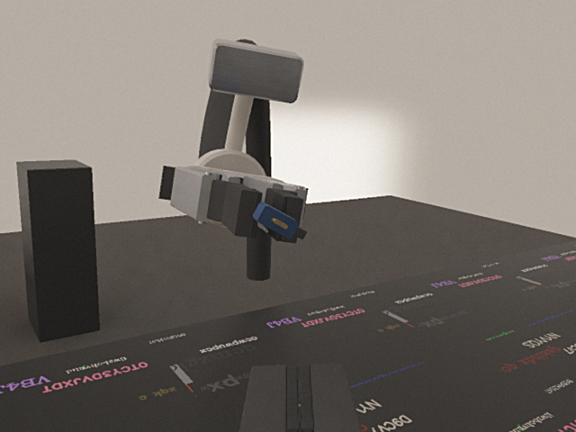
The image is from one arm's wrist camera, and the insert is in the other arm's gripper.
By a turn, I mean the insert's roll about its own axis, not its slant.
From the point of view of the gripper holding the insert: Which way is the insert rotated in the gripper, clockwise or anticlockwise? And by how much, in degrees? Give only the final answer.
anticlockwise, 19.8°
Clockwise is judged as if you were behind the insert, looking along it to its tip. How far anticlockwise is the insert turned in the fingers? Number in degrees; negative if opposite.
19.8
